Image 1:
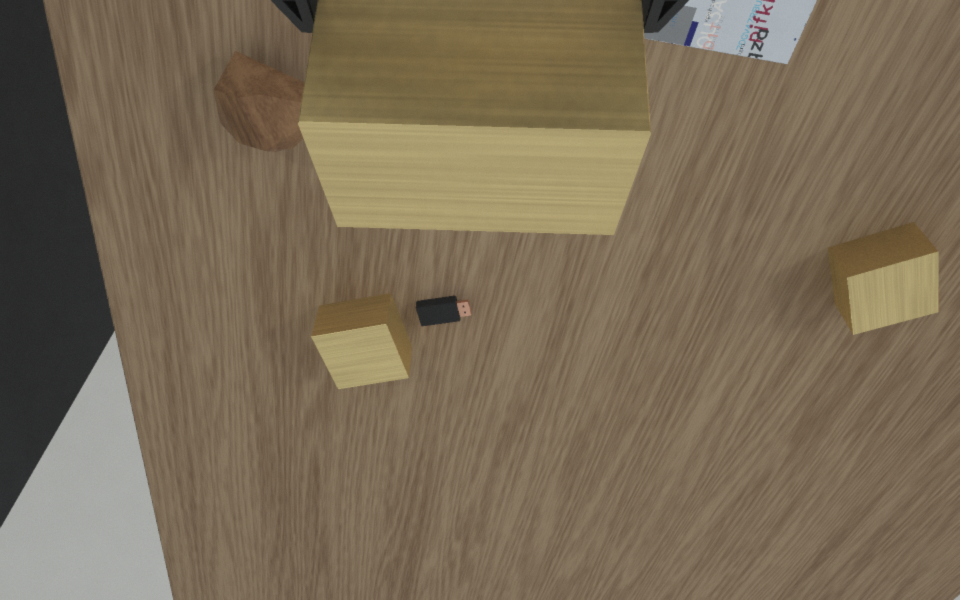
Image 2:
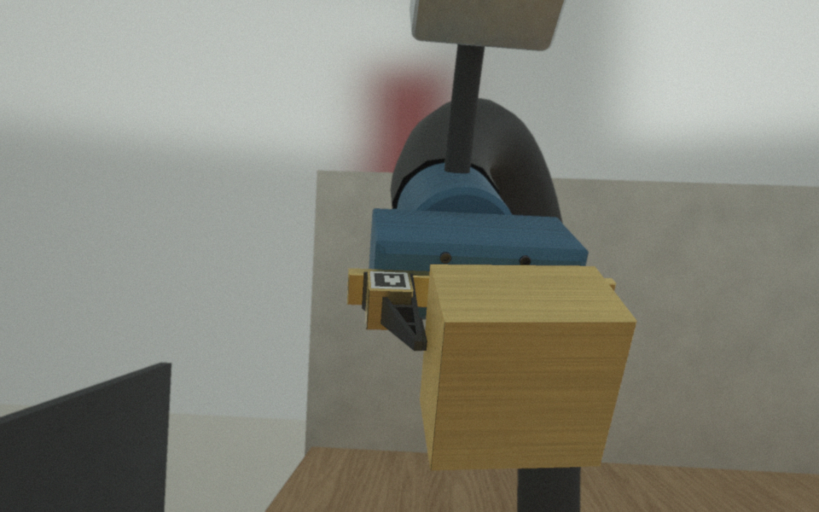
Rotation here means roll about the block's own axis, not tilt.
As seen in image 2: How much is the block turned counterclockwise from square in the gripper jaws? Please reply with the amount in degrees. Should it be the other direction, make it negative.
2
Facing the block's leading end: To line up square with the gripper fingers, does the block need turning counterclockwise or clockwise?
Clockwise
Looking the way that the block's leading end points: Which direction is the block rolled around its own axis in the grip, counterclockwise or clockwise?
Clockwise
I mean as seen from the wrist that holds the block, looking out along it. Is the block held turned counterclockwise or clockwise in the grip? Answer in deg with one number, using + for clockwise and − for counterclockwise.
2
